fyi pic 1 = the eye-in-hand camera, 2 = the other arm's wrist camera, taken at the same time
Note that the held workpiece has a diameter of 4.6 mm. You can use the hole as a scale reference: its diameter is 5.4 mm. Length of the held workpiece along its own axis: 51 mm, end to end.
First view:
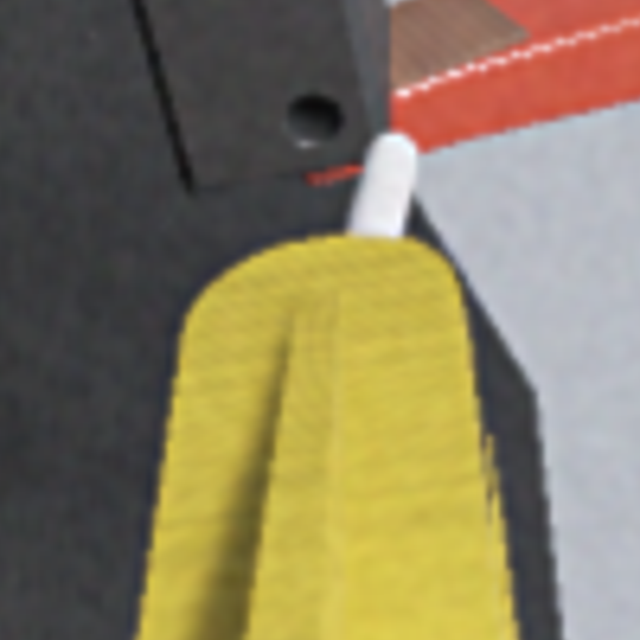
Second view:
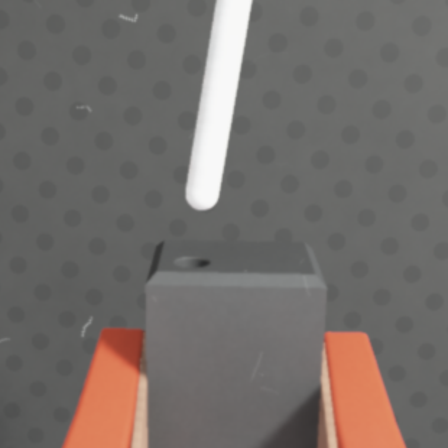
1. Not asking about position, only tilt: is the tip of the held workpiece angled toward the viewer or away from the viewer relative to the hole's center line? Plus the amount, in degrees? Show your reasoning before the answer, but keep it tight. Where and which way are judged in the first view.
Tip at (394, 149)
10 mm back along its center line: (382, 194)
If it were straight, that would be at (397, 207)
The difference has a component of 12.7 px toward the viewer
At about 9.8 px/mm, that's 12.7 / 9.8 = 1.3 mm
Its tail end leans asin(1.3 / 10) = 7° that way, so its tip points away from the viewer
So: Away, 7 deg
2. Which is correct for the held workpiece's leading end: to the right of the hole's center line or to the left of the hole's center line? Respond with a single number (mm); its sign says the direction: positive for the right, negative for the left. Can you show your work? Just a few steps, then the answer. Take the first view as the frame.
Tip at (394, 149), hole at (314, 119)
Gap along the axis ≈ 10.5 mm
Pushed straight in, it lands at (392, 94)
Its miss has a component of 78.6 px to the right
Scale that way ≈ 10.45 px/mm
Offset = 78.6 / 10.45 = 7.5 mm
So: 7.5
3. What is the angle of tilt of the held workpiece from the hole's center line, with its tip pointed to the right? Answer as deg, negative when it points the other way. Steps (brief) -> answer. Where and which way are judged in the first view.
Tip at (394, 149)
10 mm back along its center line: (382, 194)
If it were straight, that would be at (397, 207)
The difference has a component of 14.2 px to the left
At about 11.47 px/mm, that's 14.2 / 11.47 = 1.2 mm
Its tail end leans asin(1.2 / 10) = 7° that way, so its tip points to the right
So: 7
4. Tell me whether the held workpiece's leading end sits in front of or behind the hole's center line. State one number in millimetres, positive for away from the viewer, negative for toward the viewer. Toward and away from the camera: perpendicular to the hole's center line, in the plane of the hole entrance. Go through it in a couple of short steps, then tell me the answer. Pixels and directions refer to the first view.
The first view: tip at (394, 149), hole at (314, 119)
The second view: tip at (199, 209), hole at (192, 262)
Let g be the gap along the axis, d the offset away from the first view's camera, and s the offset to the right in the first view
s ≈ 7.5 mm
In the first view it looks 2.5 mm out along the axis: 0.49 g + 0.87 d - 0.03 s = 2.5
In the second view it looks 7.7 mm out along the axis: 0.96 g + 0.06 d - 0.29 s = 7.7
Solving: g = 10.5 mm, d = -2.8 mm
So: -2.8
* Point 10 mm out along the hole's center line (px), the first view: (313, 173)
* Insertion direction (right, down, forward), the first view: [0.00, -0.58, 0.81]
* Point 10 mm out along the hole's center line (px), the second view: (192, 200)
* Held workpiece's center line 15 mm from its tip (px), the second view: (216, 104)
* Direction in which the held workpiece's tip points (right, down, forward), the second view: [-0.16, 0.97, 0.21]
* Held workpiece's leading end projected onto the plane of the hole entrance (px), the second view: (198, 278)
